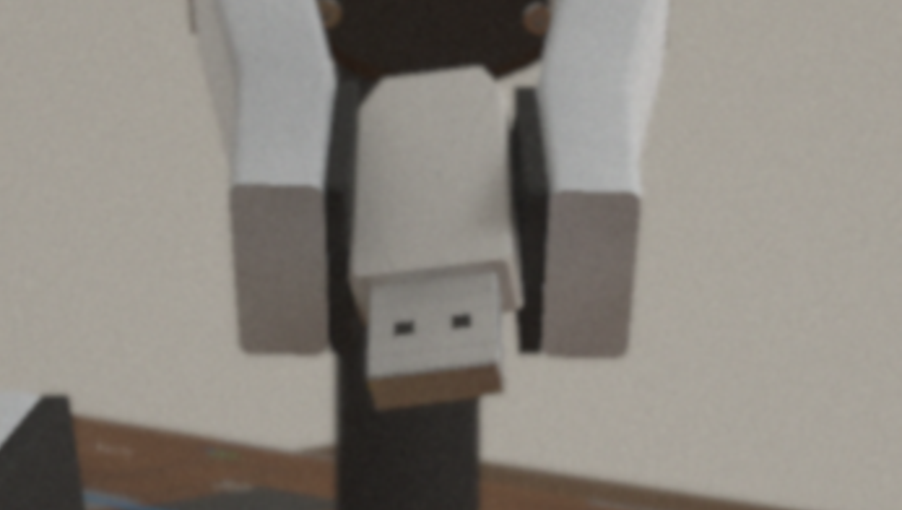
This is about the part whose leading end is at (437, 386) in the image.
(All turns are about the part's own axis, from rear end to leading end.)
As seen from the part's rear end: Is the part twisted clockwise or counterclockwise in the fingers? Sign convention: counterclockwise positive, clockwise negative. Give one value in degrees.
-11
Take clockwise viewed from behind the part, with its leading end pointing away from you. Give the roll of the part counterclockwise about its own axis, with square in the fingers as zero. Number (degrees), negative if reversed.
-11
